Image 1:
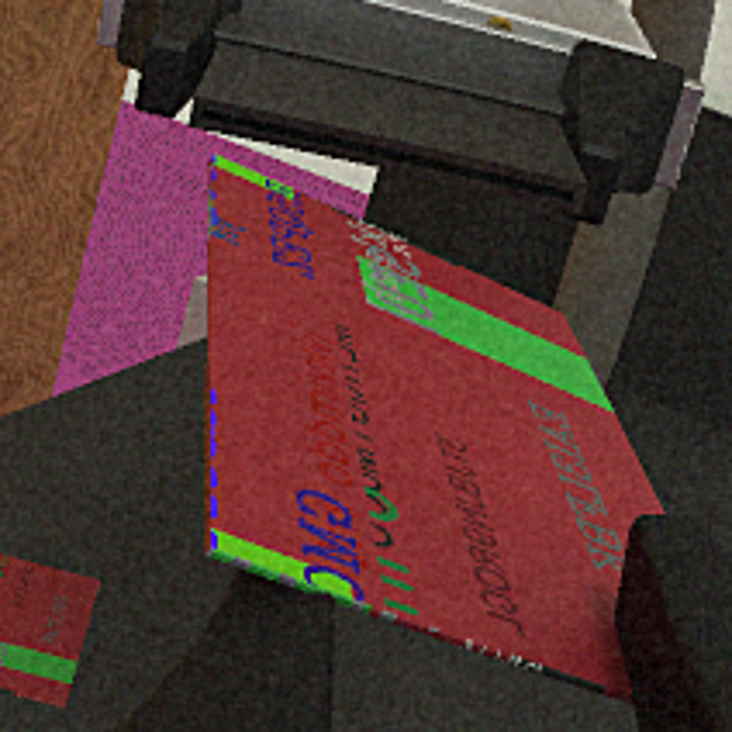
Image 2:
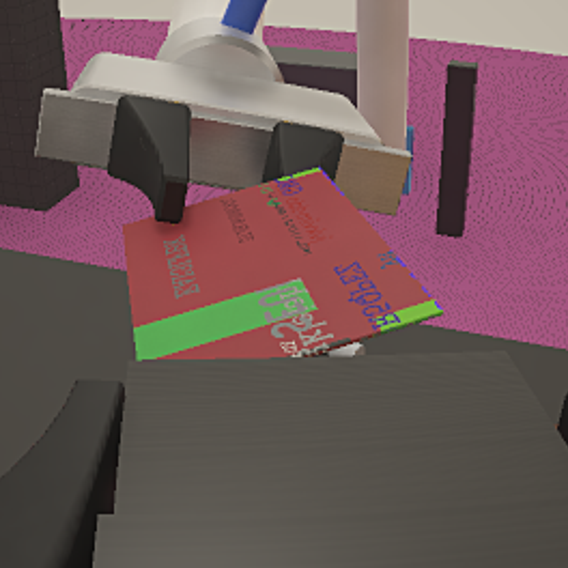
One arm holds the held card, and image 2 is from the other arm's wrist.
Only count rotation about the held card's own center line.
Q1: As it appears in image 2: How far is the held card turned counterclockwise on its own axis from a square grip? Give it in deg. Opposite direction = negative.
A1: +25

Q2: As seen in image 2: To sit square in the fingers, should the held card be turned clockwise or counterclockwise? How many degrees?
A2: 25 degrees clockwise

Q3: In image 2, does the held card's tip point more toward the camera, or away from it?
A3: Toward

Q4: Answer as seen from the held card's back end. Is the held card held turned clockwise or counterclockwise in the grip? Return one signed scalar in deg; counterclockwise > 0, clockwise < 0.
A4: -25
